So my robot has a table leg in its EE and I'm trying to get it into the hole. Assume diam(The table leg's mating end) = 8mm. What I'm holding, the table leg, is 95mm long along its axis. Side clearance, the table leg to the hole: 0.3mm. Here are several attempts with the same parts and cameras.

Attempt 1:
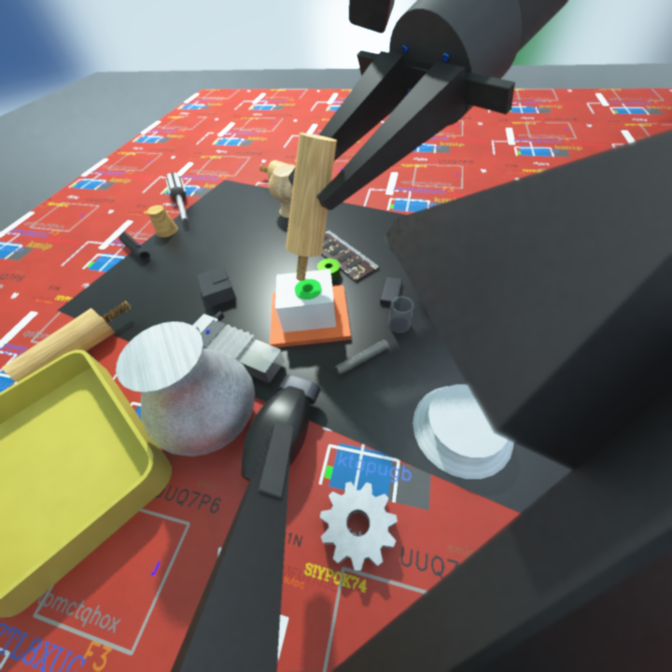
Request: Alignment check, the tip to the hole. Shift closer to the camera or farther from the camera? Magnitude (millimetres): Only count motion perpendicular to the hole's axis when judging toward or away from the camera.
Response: 2 mm closer

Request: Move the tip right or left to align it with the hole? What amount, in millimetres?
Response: 4 mm right
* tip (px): (300, 279)
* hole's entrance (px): (307, 287)
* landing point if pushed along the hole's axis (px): (302, 286)
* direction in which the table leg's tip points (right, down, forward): [-0.18, 0.81, 0.56]

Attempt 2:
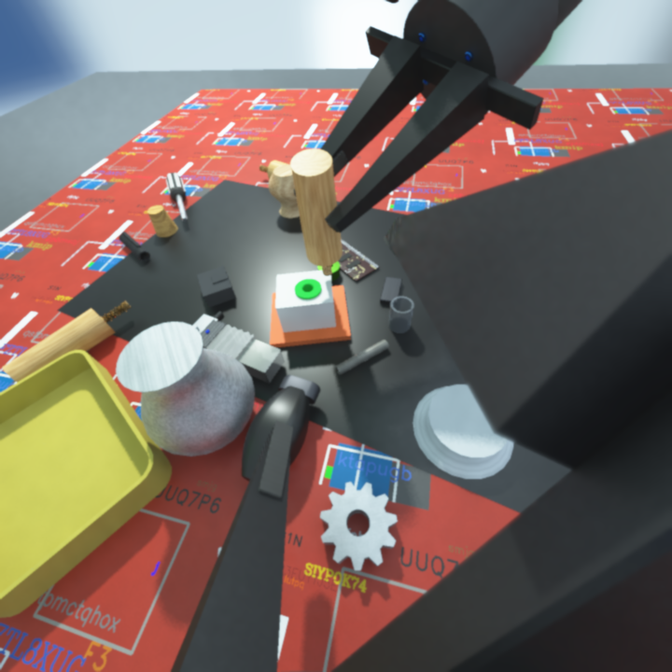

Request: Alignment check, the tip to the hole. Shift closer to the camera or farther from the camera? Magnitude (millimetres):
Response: 11 mm closer

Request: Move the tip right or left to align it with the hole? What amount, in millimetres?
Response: 17 mm left
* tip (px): (327, 272)
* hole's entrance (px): (307, 287)
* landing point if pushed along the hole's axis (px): (327, 275)
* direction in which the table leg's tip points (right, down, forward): [0.07, 0.46, 0.89]

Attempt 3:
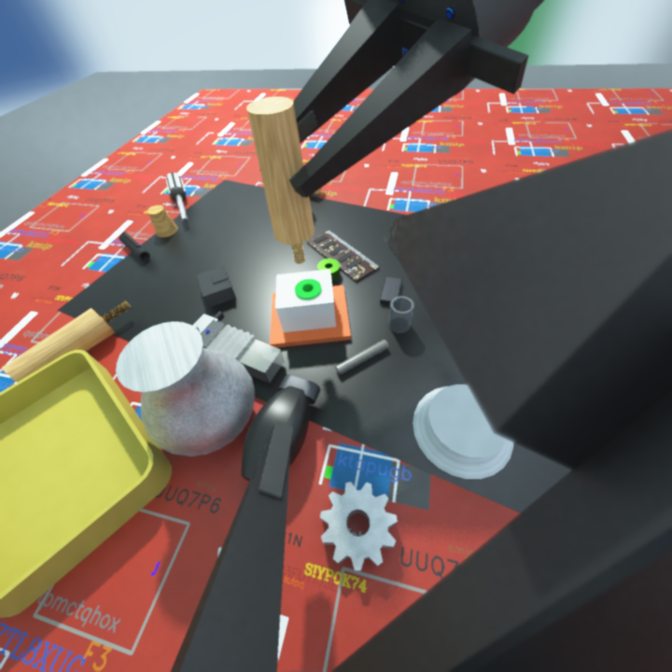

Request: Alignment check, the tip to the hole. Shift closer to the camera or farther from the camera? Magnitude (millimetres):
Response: 1 mm farther

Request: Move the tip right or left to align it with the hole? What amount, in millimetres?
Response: 2 mm right
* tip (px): (299, 260)
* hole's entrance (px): (307, 287)
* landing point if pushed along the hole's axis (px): (305, 289)
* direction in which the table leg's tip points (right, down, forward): [0.07, 0.61, 0.79]

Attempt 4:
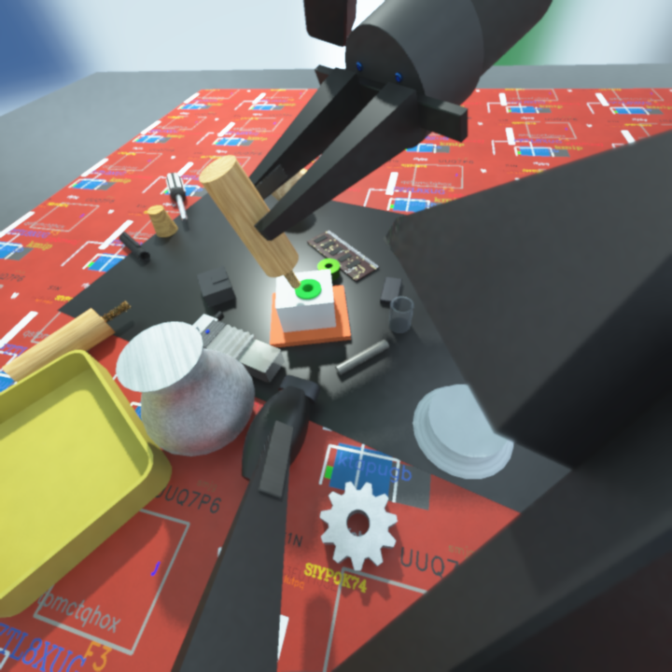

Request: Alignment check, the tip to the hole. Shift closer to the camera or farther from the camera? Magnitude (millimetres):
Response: 5 mm farther

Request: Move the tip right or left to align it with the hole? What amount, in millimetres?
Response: 8 mm right
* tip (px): (296, 285)
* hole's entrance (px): (307, 287)
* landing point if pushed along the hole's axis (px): (298, 293)
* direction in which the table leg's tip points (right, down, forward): [0.34, 0.53, 0.78]

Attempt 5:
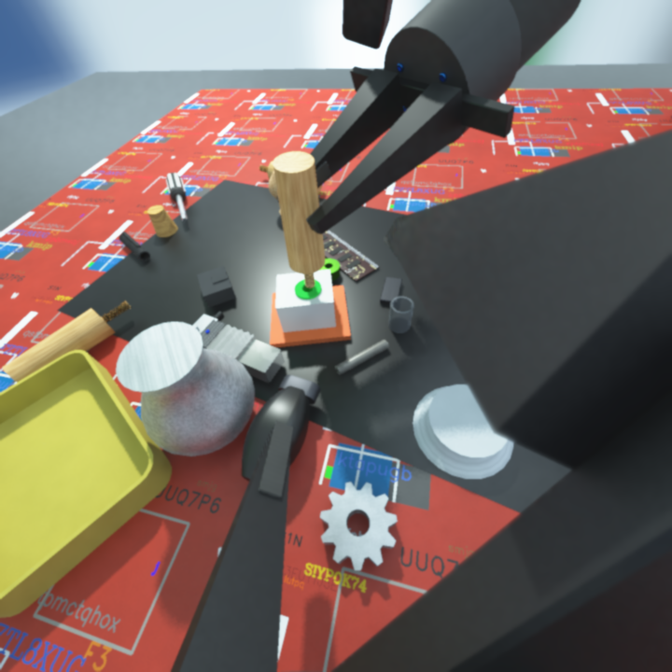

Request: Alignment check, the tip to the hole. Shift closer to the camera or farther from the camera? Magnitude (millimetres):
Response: 1 mm closer

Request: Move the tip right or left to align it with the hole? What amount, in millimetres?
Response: 2 mm left
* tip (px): (310, 284)
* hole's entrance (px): (307, 287)
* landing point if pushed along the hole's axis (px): (310, 286)
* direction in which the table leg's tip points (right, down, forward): [0.03, 0.58, 0.82]
